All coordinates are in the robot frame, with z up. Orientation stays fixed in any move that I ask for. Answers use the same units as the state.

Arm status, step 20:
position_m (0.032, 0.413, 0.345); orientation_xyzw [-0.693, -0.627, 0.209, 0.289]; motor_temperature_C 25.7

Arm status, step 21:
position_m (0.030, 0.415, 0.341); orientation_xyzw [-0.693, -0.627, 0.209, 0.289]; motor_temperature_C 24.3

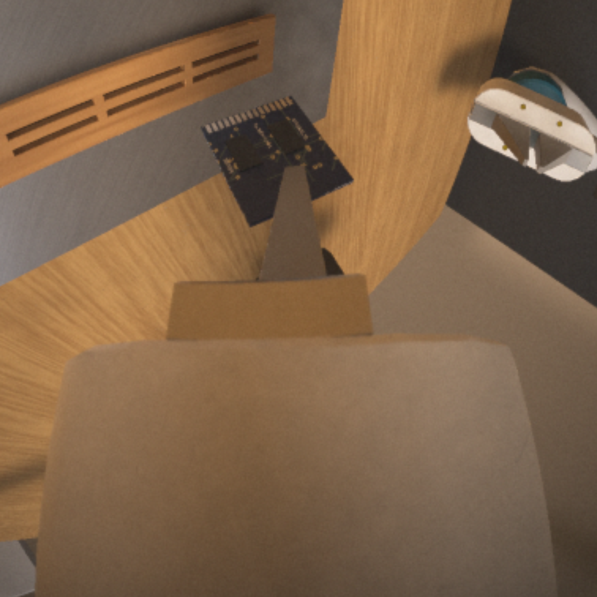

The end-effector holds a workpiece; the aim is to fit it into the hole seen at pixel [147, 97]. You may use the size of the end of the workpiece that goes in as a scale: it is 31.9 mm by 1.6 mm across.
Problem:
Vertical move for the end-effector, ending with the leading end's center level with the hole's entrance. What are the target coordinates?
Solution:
(0.030, 0.415, 0.306)
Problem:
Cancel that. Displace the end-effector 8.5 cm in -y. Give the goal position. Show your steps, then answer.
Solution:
Now at (0.030, 0.415, 0.341)
Move by (0.000, -0.085, 0.000)
x: 0.030 + 0.000 = 0.030
y: 0.415 - 0.085 = 0.330
z: 0.341 + 0.000 = 0.341
Answer: (0.030, 0.330, 0.341)
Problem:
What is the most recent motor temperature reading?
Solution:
24.3 C
